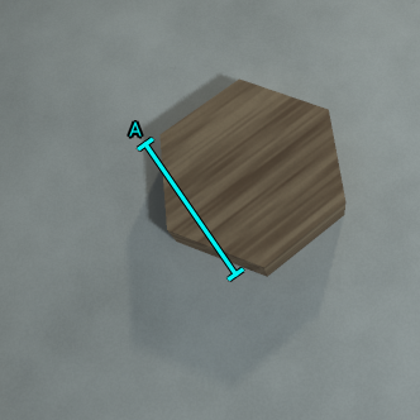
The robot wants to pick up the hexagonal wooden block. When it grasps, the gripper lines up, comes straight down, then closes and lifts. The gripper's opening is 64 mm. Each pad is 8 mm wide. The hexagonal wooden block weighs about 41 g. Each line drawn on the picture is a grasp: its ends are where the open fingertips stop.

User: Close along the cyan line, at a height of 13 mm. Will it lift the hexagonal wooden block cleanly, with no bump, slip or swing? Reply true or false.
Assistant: false
